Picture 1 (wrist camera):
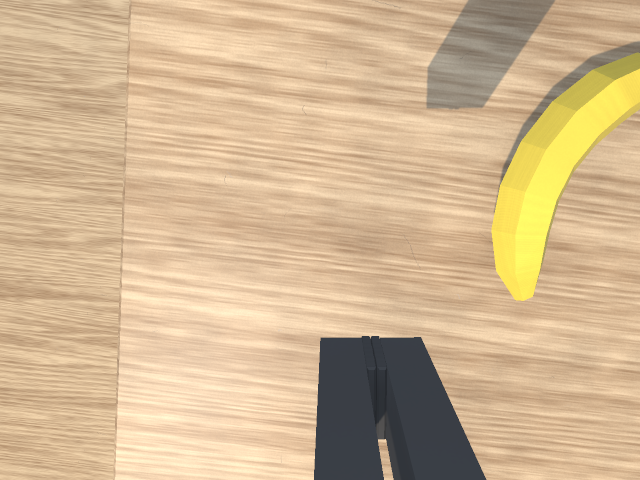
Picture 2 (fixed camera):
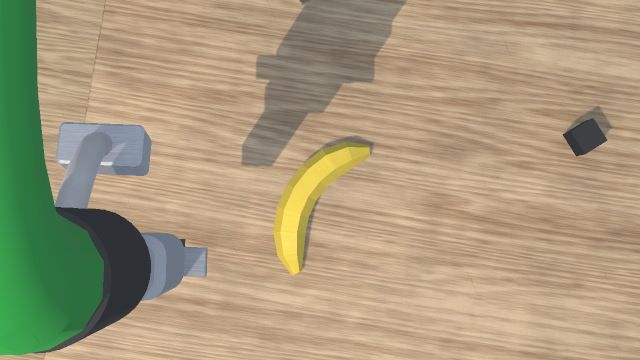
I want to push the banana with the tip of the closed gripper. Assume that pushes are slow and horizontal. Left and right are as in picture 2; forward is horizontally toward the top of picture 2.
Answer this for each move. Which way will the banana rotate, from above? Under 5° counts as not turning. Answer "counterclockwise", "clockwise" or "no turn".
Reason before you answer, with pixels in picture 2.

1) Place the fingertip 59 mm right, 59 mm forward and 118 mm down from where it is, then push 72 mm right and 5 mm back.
Center of mass: [309, 197]
Path: [260, 178] to [341, 184]
Looking along the push, its line passes 13 mm left of the center of mass.
Pushing on the left turns it clockwise.
Answer: clockwise
